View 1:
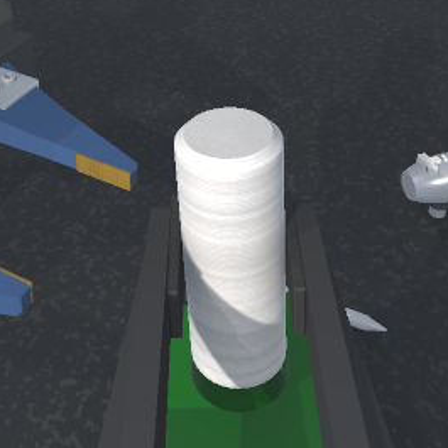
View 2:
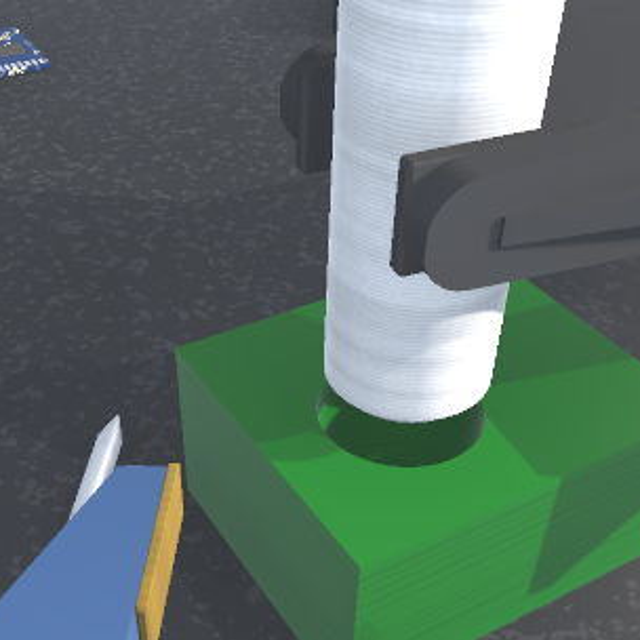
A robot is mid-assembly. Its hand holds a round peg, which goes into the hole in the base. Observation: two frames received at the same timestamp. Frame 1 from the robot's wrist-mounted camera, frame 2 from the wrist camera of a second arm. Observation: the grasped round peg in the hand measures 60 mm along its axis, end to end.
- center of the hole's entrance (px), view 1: (239, 367)
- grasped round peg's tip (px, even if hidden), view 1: (238, 352)
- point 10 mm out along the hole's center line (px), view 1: (237, 335)
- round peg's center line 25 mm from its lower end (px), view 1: (234, 268)
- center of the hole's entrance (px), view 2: (400, 409)
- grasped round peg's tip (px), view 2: (405, 379)
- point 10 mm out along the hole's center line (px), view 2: (407, 348)
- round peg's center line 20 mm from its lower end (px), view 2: (421, 241)
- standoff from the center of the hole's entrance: 5 mm
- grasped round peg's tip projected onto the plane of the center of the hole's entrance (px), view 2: (402, 409)
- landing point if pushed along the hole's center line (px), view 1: (239, 368)
